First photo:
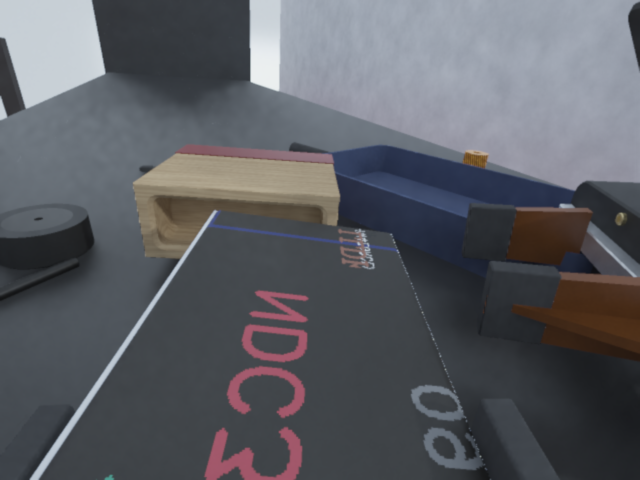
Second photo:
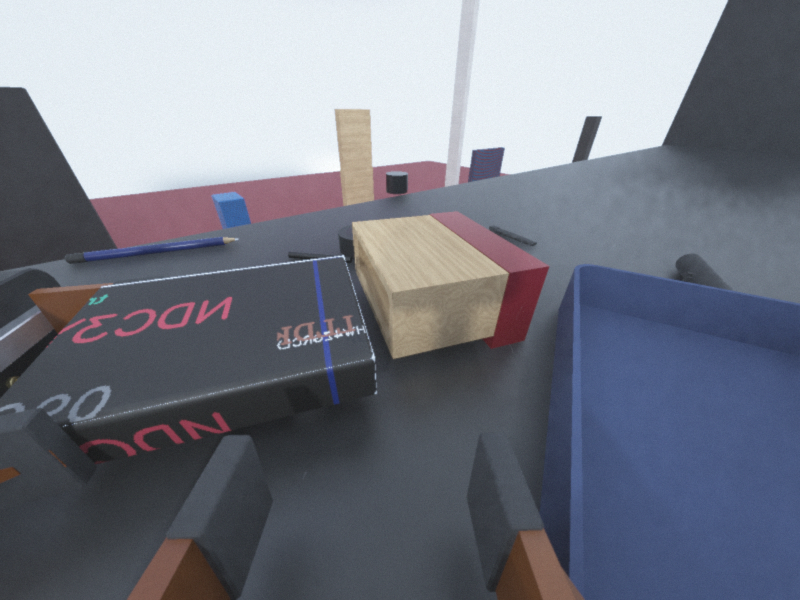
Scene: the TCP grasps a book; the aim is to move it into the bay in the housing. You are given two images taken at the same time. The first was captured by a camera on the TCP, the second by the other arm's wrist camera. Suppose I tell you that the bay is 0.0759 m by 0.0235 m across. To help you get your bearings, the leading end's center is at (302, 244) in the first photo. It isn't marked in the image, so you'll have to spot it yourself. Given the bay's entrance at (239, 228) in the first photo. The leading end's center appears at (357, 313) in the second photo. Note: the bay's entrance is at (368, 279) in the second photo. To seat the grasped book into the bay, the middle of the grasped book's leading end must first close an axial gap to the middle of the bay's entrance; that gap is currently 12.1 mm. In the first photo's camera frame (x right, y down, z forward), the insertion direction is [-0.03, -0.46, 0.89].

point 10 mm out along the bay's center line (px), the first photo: (234, 237)
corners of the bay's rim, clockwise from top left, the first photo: (150, 198), (323, 209), (319, 254), (157, 246)
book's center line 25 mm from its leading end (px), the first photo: (299, 277)
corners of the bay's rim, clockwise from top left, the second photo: (354, 235), (388, 297), (388, 339), (357, 268)
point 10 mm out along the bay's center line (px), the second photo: (350, 282)
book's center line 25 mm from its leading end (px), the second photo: (301, 324)
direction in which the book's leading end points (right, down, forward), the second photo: [0.96, -0.17, 0.24]
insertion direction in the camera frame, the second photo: [0.95, -0.17, 0.27]
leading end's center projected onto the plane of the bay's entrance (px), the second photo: (383, 309)
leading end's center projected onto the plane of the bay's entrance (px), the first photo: (303, 232)

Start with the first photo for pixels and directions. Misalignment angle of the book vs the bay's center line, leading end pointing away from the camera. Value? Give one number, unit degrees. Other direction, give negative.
-1

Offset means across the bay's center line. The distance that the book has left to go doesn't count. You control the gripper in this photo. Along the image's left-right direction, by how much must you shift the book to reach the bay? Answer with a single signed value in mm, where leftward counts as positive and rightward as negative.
+28.8 mm

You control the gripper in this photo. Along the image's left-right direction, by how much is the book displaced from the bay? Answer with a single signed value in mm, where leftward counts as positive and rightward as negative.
-28.8 mm

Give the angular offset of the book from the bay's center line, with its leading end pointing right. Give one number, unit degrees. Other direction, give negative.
1

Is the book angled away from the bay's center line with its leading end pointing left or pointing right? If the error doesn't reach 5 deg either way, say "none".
none

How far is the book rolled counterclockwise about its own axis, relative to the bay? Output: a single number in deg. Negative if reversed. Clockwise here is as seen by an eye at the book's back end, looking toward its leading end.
-4

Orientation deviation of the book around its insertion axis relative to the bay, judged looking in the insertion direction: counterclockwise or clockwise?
clockwise

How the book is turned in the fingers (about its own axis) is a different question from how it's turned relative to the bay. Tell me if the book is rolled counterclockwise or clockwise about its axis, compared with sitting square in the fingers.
clockwise
